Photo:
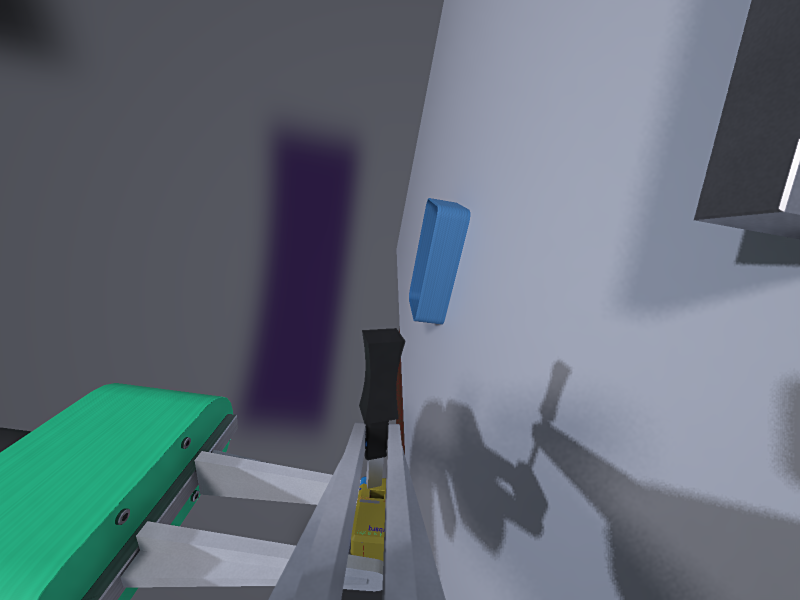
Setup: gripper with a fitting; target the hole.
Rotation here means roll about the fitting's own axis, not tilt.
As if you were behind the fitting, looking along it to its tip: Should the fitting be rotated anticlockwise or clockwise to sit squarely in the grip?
Clockwise
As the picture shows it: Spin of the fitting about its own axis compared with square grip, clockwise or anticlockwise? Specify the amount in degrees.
Anticlockwise, 17.2°
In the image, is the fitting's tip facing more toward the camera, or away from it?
Away
